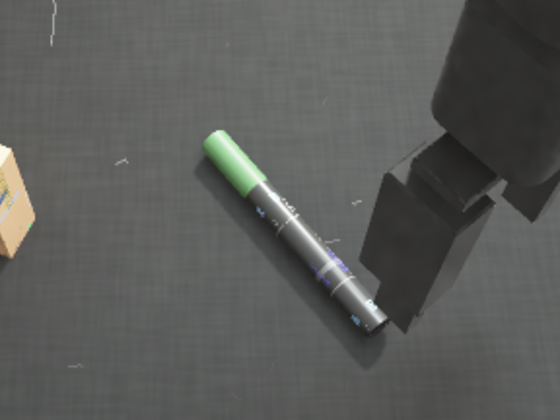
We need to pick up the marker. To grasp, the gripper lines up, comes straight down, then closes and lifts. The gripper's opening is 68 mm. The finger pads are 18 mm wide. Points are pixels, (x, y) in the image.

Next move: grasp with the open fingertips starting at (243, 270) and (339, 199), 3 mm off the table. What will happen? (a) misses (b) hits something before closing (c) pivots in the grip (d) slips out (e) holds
e
